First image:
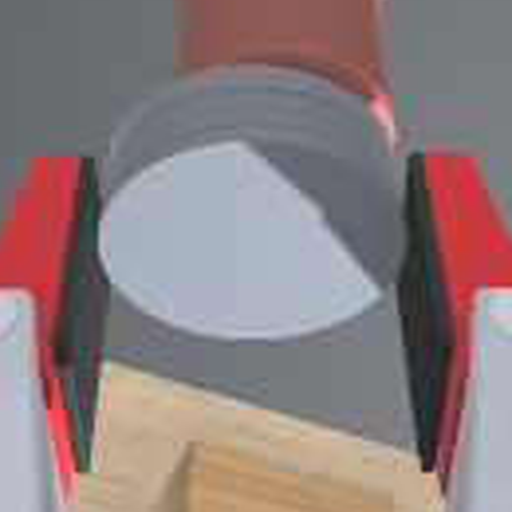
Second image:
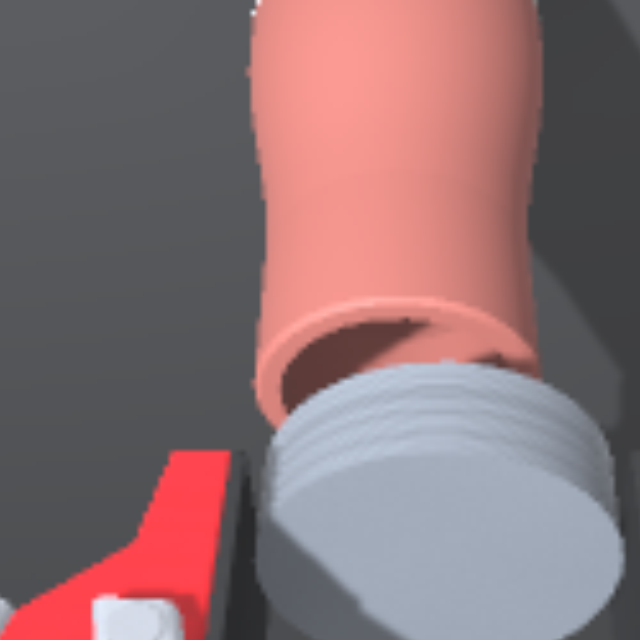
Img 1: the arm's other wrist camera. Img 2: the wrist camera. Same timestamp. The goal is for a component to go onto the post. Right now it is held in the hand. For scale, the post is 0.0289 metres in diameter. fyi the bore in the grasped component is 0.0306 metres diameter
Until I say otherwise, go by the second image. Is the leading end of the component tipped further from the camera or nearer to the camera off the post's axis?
Further
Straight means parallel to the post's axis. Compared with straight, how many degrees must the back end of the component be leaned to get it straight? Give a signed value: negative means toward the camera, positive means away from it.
+6°
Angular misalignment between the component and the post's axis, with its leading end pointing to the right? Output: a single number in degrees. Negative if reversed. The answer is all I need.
1
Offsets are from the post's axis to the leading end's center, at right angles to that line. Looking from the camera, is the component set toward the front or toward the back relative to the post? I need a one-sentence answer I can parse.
It is set toward the back.
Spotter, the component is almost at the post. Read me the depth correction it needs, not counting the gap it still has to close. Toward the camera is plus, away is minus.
+3.2 mm
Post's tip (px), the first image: (282, 140)
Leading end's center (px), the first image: (251, 167)
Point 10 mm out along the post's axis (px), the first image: (283, 198)
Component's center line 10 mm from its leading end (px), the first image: (252, 239)
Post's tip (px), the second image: (398, 395)
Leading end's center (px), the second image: (438, 481)
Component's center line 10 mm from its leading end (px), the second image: (439, 561)
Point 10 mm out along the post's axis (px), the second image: (398, 476)
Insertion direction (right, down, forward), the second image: [-0.02, -0.62, 0.78]
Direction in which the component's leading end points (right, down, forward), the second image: [0.00, -0.54, 0.84]
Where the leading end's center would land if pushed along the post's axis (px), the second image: (436, 413)
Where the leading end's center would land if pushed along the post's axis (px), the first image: (252, 120)
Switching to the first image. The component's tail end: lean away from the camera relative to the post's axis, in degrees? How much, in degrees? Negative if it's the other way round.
6
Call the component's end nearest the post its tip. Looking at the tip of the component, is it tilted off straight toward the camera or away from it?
Toward
